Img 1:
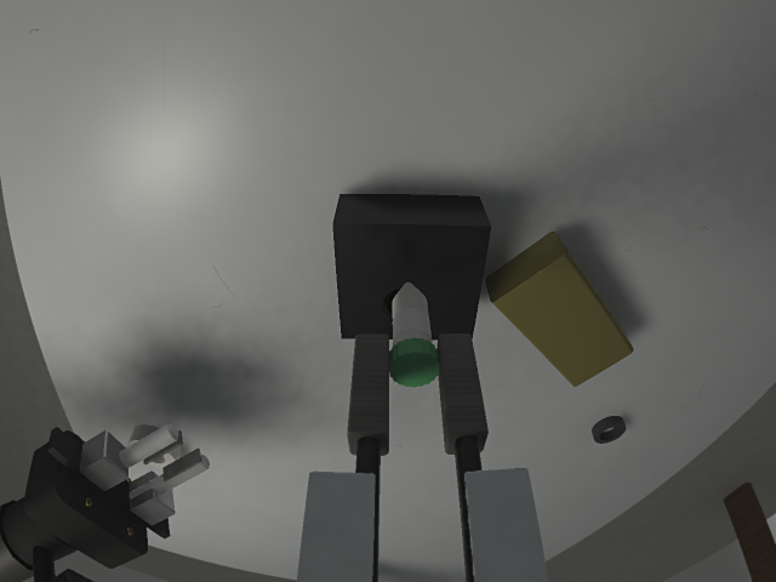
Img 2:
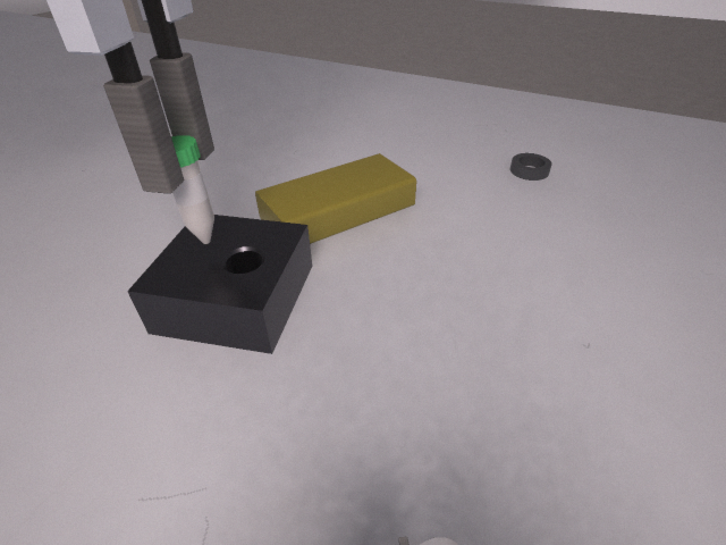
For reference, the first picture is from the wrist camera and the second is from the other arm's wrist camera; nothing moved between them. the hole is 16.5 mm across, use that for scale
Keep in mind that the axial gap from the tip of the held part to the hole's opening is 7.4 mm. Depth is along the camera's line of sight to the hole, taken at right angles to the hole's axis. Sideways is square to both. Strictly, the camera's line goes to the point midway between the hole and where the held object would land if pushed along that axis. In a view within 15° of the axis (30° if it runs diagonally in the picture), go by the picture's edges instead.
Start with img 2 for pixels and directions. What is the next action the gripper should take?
Move the held part 13.3 mm right and 9.4 mm closer to the camera. Then push it straight in.
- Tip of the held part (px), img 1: (408, 285)
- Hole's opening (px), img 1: (405, 305)
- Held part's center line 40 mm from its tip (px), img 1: (413, 357)
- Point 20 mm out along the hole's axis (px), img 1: (406, 338)
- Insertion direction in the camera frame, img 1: [0.01, -0.61, 0.79]
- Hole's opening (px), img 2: (243, 259)
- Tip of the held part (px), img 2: (206, 241)
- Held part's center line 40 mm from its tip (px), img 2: (178, 157)
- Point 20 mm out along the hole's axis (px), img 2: (234, 222)
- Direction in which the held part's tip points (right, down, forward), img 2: [0.05, 0.77, 0.64]
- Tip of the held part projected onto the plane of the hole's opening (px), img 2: (210, 254)
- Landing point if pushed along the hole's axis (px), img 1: (407, 274)
